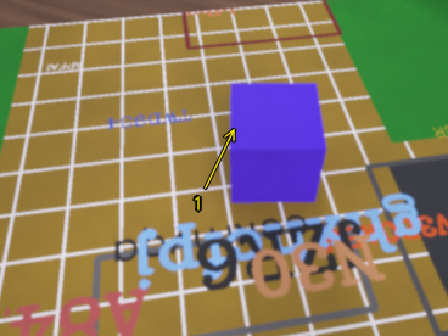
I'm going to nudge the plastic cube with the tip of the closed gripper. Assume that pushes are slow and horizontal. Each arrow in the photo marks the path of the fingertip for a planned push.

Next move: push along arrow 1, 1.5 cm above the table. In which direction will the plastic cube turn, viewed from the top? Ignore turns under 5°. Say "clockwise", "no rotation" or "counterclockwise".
clockwise
